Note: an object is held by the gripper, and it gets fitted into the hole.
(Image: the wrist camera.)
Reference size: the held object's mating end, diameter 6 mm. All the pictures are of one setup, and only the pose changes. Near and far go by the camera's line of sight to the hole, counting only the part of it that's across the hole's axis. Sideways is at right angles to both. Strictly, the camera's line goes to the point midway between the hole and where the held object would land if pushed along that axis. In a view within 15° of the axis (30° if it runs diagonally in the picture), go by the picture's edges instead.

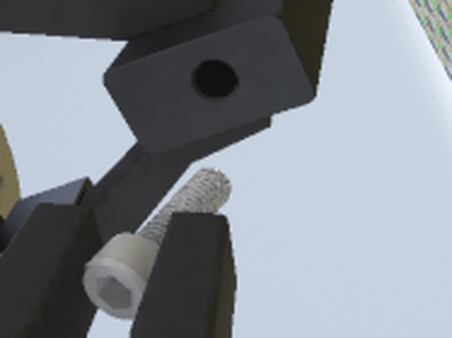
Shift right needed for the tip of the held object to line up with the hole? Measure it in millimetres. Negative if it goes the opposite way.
-6
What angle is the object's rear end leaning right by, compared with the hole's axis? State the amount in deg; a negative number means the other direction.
-15.9
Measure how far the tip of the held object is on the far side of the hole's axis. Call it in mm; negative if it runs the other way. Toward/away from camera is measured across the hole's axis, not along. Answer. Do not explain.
4
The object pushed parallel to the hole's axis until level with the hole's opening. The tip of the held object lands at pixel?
x=238, y=113

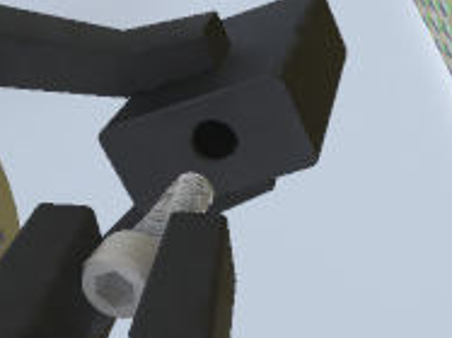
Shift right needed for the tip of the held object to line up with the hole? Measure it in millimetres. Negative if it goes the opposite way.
-1
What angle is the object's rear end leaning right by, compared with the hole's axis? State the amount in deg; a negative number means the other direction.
-6.5
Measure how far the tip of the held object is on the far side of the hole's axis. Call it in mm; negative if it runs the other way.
2
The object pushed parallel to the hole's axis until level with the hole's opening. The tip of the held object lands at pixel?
x=214, y=153

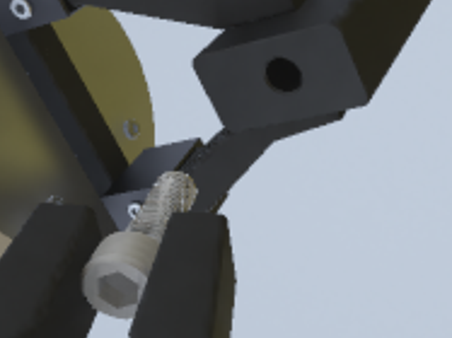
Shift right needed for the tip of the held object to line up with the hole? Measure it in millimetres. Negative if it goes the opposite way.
1
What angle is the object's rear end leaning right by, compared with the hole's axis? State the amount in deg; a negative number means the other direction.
6.2
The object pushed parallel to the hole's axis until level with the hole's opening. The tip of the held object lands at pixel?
x=275, y=75

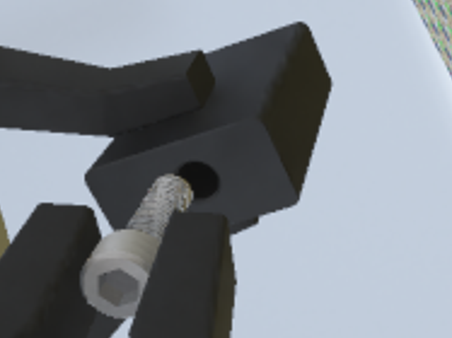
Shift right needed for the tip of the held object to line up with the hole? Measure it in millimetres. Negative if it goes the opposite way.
2
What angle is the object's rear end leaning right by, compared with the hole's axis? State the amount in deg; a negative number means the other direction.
0.4
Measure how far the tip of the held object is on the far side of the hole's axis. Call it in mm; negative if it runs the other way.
-4
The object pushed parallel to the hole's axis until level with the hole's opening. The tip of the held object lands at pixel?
x=193, y=155

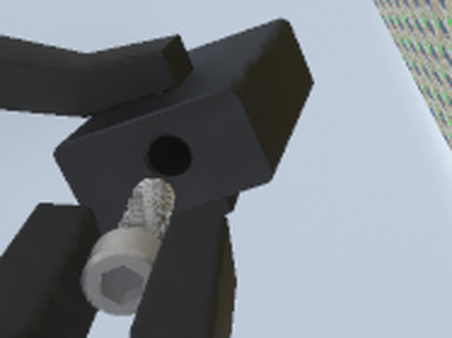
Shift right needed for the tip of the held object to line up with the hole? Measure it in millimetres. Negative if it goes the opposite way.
-1
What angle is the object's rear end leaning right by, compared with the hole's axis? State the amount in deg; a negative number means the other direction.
9.1
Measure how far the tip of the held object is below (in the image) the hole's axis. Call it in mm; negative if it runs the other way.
2
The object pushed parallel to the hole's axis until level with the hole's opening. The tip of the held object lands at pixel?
x=175, y=167
